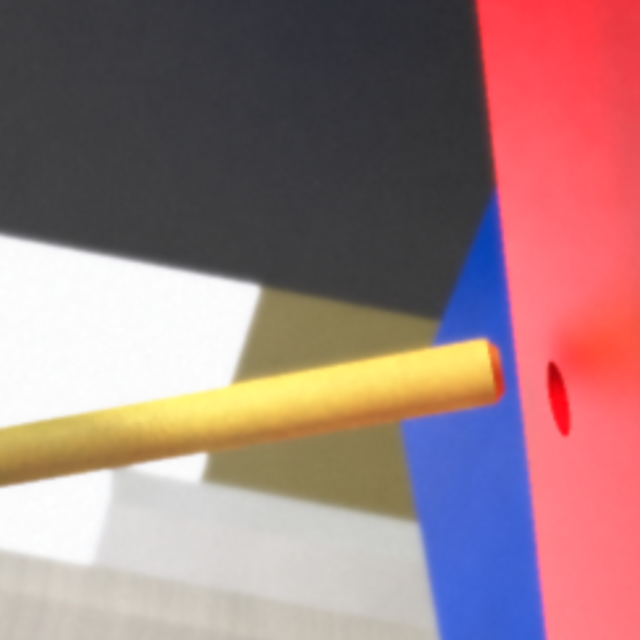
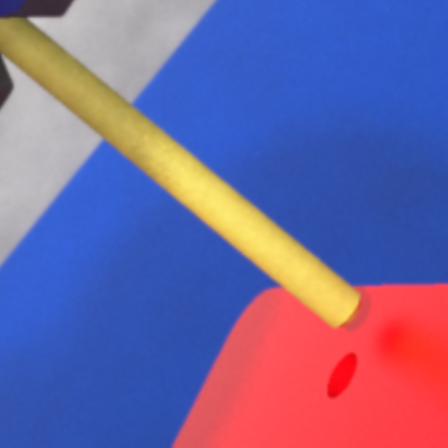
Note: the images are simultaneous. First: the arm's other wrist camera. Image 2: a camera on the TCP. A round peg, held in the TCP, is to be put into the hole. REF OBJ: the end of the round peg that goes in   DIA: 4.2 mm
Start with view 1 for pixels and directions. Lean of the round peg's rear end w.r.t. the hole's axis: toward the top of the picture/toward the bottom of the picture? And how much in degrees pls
up, 1 degree
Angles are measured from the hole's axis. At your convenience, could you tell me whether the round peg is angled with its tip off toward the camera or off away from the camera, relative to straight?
Toward
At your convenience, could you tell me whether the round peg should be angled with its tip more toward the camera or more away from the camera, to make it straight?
Away
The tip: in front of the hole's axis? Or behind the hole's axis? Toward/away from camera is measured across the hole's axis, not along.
behind
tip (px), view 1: (500, 369)
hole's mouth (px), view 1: (558, 398)
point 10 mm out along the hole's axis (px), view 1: (389, 429)
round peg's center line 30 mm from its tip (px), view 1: (42, 450)
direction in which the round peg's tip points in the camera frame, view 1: [0.95, -0.17, -0.26]
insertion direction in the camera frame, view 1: [0.97, -0.18, -0.13]
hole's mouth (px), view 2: (341, 375)
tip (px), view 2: (350, 314)
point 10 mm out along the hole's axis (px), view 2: (253, 319)
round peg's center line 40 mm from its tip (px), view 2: (24, 44)
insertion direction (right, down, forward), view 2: [0.84, 0.54, 0.06]
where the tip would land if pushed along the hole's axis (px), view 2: (368, 325)
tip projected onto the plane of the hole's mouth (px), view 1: (533, 363)
